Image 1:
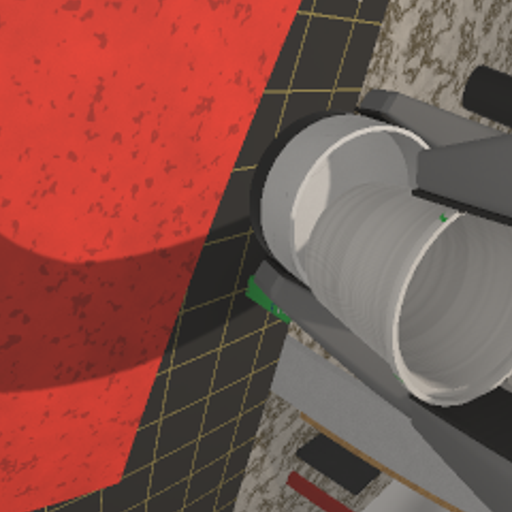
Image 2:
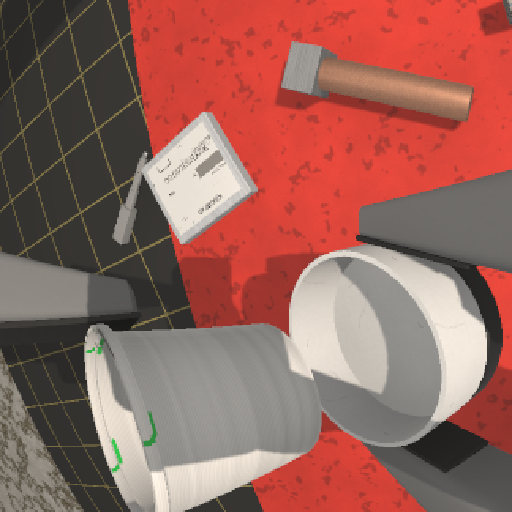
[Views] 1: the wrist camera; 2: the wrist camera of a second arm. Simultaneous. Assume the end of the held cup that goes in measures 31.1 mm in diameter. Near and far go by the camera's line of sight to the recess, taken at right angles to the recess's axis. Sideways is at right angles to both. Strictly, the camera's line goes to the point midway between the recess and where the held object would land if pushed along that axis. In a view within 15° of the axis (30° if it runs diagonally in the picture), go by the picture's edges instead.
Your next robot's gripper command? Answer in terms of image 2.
Swing the held cup's tail end 4° toward the bottom of the picture, pivoting on its leading end. Move the held cup 12.2 mm to the near side. Then guide it straight in.
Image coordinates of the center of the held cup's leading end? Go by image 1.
(367, 250)
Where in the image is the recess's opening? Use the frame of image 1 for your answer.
(373, 217)
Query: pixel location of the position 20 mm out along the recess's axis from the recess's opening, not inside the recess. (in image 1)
(424, 243)
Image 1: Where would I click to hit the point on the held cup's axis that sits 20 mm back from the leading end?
(425, 278)
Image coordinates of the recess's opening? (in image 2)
(356, 354)
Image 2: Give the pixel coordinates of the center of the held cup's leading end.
(275, 390)
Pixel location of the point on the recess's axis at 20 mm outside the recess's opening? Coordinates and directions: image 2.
(282, 384)
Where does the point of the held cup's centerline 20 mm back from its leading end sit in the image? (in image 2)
(191, 413)
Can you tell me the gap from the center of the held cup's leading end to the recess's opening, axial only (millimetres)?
15.1 mm
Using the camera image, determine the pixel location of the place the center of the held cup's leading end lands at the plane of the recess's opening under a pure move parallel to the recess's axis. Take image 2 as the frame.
(326, 369)
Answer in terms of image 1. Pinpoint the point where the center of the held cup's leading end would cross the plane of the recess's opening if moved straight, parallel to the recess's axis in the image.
(331, 228)
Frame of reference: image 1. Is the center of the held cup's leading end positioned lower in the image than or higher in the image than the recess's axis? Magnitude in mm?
Lower, 7.5 mm
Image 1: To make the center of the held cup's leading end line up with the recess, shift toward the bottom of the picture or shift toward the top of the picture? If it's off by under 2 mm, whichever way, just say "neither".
Up
